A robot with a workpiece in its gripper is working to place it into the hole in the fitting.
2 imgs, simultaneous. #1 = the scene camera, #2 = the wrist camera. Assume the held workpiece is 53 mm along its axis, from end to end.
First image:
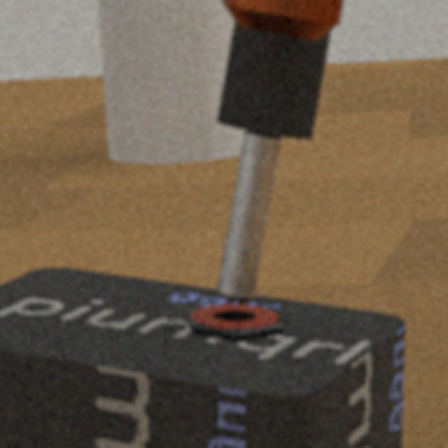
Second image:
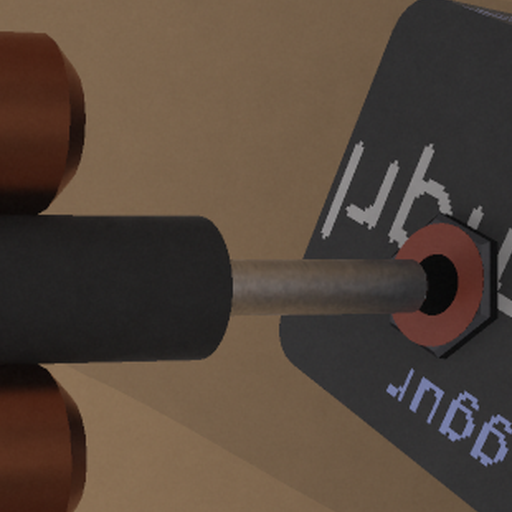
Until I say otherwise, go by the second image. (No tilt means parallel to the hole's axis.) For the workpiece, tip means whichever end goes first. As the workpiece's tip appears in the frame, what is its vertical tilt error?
Tip tilted up
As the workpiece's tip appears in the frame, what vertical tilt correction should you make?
Tip tilted down
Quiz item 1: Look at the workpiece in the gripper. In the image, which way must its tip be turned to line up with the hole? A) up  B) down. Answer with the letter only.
B
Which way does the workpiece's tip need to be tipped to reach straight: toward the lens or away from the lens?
Away from the lens, by 9°.
